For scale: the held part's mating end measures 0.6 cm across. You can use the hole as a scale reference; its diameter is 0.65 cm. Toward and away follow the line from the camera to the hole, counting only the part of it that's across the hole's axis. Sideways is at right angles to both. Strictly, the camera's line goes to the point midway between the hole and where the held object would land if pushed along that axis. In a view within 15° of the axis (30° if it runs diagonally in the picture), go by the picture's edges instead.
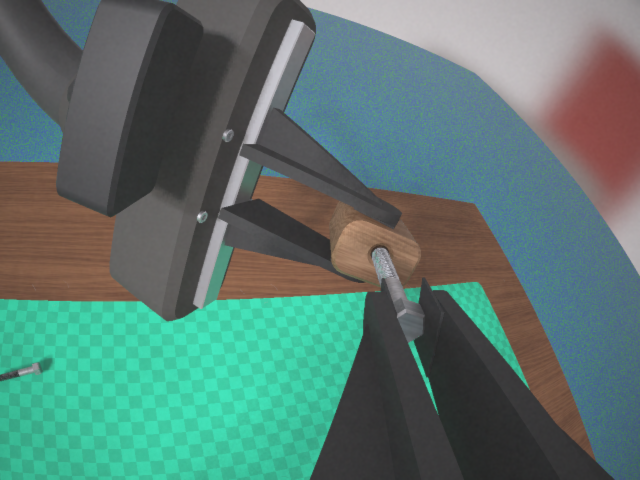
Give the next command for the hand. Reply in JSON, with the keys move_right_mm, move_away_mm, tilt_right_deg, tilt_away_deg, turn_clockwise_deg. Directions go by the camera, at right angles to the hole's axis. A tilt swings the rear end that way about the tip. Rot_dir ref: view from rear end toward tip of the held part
{"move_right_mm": 0.1, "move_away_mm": 0.2, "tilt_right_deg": 0, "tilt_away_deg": 0, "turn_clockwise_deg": 0}
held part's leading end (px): (380, 255)
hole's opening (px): (380, 255)
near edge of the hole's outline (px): (377, 247)
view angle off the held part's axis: 26°
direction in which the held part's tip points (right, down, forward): [0.01, -0.37, 0.93]
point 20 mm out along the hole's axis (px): (391, 283)

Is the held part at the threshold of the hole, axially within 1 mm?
yes
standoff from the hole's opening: 0.0002 m
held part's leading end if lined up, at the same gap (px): (380, 255)
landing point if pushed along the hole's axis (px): (380, 255)
